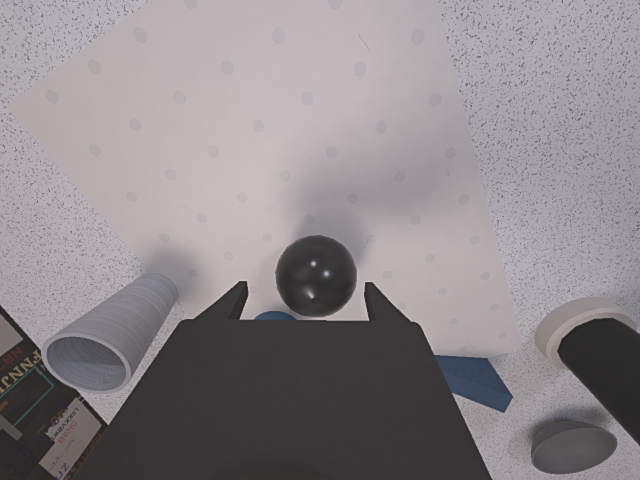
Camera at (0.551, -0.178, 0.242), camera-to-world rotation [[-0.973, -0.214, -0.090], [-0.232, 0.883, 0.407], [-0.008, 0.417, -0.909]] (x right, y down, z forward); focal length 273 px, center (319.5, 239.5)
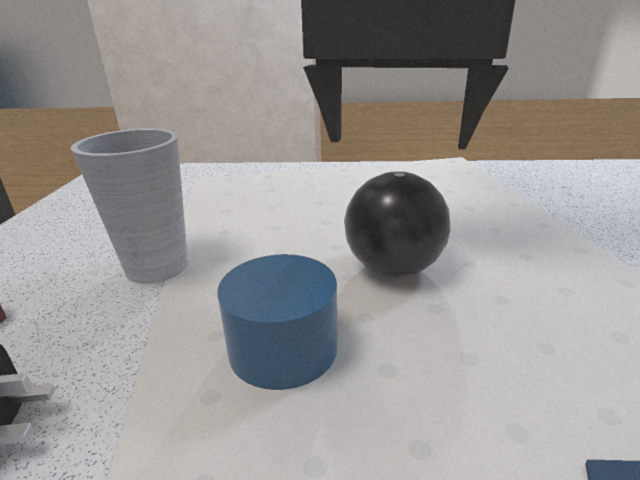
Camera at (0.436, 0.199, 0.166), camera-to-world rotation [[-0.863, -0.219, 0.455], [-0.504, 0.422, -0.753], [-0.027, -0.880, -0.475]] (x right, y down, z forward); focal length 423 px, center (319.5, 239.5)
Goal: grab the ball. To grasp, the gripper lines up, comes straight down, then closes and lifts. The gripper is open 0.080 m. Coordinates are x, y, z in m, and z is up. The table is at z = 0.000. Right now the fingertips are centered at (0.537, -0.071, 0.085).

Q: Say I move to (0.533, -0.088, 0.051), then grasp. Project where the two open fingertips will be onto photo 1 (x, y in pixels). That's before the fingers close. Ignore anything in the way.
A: (266, 245) and (369, 246)

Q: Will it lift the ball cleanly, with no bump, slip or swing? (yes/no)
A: no
